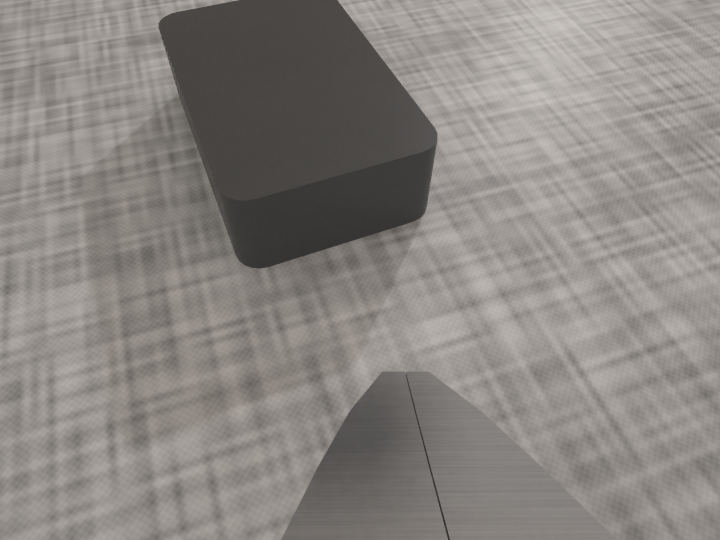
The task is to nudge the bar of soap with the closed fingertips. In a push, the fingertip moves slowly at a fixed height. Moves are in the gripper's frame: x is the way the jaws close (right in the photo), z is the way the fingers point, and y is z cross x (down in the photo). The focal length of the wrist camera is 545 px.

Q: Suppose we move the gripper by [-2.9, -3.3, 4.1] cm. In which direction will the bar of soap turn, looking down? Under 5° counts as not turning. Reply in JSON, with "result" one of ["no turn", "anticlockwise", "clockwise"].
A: {"result": "clockwise"}

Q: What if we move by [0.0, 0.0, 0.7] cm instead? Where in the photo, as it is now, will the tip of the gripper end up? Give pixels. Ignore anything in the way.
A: [400, 393]
